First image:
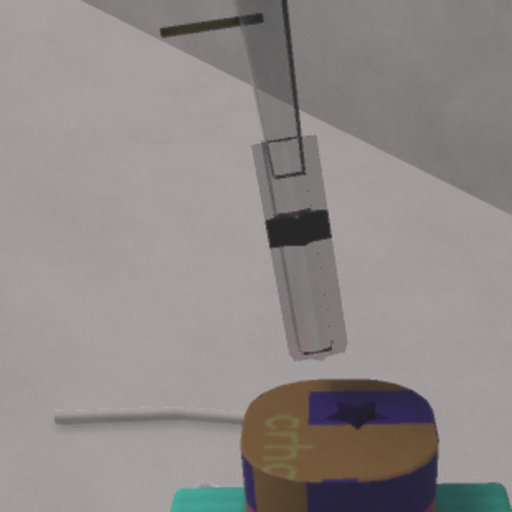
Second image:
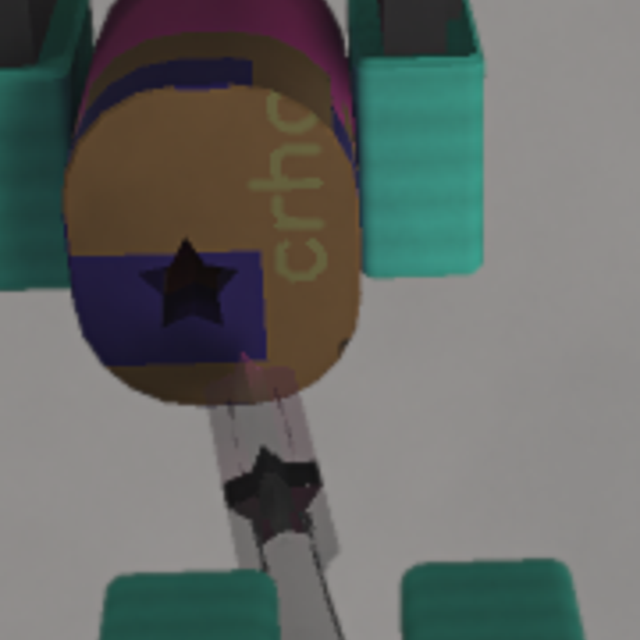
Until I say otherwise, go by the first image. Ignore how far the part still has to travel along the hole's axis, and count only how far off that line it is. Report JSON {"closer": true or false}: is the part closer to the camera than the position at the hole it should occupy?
{"closer": false}
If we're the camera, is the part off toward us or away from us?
away from us
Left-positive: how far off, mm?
3.7 mm
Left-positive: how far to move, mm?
-3.7 mm
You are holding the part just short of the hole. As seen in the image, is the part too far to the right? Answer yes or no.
No
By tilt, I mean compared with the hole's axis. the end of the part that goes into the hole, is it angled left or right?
right
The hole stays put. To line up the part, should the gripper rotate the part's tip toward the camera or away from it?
Rotate the tip 8° away from the camera.
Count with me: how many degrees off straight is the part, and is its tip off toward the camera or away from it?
8 degrees, toward the camera.
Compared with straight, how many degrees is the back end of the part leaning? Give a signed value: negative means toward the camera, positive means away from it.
+8°
